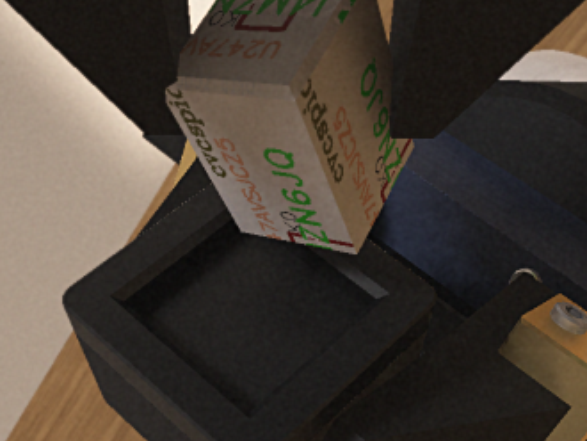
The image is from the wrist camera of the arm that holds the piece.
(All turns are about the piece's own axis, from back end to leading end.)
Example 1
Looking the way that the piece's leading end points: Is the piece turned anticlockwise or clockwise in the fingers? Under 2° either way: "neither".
Clockwise

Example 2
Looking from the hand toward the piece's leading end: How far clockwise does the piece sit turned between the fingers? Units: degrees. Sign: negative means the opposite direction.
28

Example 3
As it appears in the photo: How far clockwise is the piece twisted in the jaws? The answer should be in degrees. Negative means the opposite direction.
28

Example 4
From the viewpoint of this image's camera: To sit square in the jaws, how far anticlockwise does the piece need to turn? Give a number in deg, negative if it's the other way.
28
